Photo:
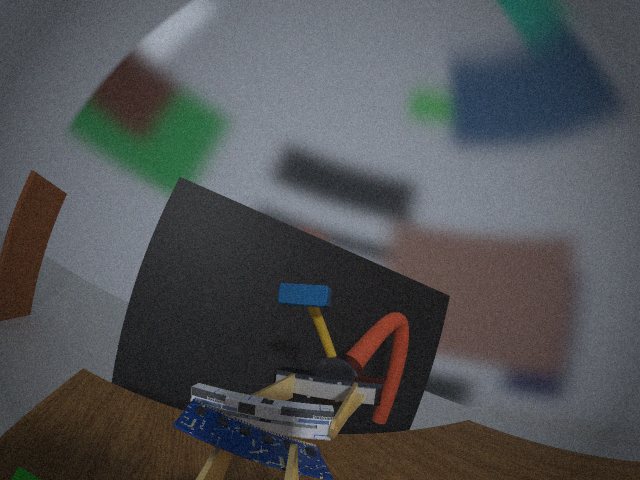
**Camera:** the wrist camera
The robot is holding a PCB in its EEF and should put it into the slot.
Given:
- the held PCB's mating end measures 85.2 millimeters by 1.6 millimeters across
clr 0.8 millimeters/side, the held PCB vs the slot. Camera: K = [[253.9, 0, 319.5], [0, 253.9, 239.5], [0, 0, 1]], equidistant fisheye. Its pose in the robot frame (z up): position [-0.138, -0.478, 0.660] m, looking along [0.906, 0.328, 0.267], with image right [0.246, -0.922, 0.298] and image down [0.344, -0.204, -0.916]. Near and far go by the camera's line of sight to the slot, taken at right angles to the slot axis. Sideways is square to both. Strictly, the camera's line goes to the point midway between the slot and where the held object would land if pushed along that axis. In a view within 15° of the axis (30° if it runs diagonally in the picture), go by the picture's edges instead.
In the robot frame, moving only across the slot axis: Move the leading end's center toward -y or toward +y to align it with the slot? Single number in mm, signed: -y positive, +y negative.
-2.8
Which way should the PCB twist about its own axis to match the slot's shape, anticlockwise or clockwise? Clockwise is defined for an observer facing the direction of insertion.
anticlockwise
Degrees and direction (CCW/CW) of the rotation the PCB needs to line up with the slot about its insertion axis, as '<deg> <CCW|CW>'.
17 CCW
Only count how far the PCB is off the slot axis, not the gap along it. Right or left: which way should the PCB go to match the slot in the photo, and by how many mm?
Left, 2.6 mm
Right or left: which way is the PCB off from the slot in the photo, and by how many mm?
Right, 2.6 mm
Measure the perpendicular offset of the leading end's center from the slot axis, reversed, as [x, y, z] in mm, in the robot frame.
[-0.9, 2.8, -2.1]
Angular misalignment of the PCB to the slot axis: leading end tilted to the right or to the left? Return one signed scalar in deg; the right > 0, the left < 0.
-11
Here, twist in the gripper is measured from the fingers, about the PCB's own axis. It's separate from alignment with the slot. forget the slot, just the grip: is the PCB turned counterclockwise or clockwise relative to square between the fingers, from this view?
clockwise
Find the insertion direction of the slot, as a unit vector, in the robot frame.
[0.96, 0.28, -0.06]
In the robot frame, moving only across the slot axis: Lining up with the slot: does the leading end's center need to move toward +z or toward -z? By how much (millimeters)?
2.1 mm -z
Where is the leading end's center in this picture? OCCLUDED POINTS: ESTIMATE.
(255,426)
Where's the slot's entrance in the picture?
(255,418)
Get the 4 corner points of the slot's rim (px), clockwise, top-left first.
(199,403), (316,424), (316,428), (199,406)
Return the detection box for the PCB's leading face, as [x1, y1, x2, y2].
[196, 399, 313, 445]
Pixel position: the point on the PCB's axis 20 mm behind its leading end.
(255,440)
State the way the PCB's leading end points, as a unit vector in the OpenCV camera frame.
[-0.23, 0.29, 0.93]
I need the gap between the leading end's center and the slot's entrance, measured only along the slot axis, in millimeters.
17.6
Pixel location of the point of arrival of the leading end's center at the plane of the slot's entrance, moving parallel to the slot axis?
(260,417)
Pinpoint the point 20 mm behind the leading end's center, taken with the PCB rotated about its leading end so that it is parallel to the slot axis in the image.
(248,438)
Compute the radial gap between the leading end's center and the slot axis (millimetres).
3.6
